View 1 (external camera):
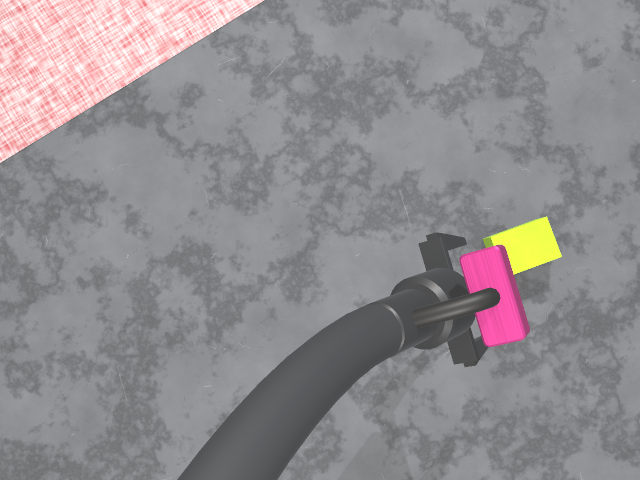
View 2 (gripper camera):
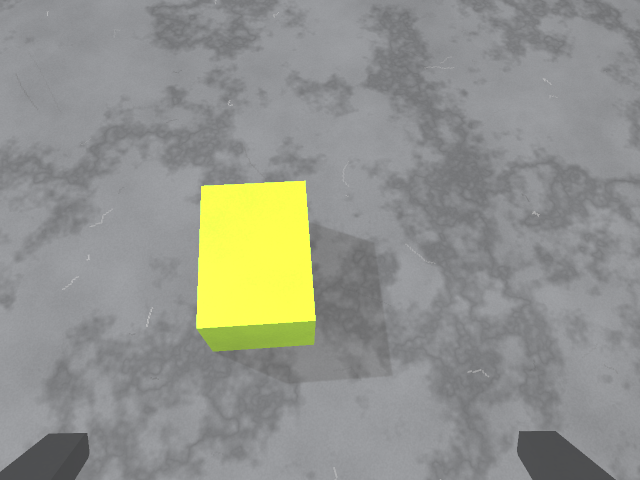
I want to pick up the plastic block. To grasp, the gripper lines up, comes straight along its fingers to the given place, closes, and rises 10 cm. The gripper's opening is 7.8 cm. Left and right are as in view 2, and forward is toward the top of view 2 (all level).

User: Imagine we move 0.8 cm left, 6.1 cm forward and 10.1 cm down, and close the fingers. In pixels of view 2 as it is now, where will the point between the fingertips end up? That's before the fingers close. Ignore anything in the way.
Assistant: (288, 301)

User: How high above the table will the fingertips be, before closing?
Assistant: 0.5 cm

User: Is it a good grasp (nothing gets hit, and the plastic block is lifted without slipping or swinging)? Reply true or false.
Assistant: true
